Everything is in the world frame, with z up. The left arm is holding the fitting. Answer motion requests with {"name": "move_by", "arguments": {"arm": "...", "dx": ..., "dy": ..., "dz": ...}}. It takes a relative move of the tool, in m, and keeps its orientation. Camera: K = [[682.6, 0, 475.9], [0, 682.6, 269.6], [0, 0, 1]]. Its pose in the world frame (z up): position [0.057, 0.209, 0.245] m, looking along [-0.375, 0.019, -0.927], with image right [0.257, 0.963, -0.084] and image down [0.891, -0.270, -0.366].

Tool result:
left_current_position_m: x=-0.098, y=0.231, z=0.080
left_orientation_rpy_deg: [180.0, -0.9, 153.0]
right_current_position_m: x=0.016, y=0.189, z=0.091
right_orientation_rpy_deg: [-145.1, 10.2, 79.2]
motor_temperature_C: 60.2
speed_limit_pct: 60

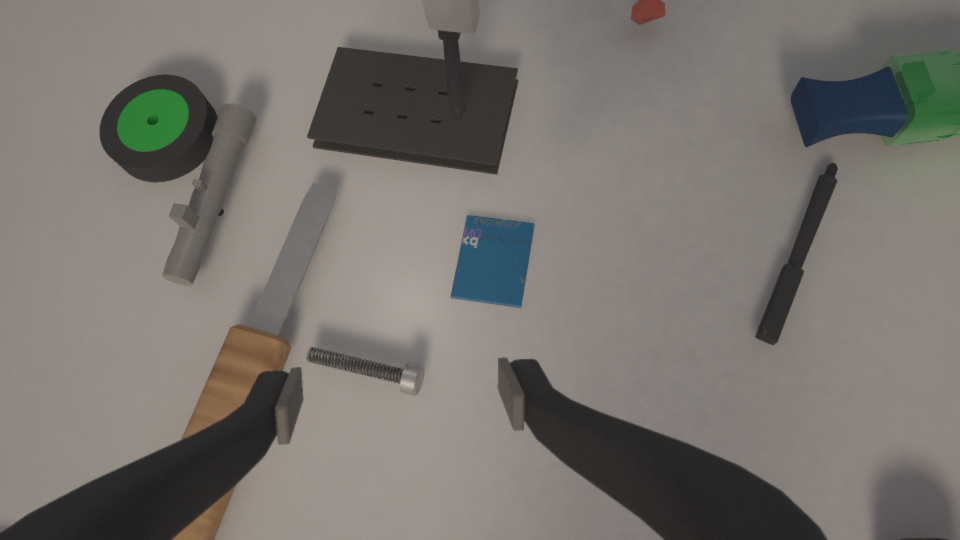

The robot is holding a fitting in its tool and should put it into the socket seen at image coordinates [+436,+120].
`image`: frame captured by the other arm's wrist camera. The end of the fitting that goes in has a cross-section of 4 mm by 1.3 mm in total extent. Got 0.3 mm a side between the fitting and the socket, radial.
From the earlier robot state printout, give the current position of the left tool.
x=-0.098, y=0.231, z=0.080
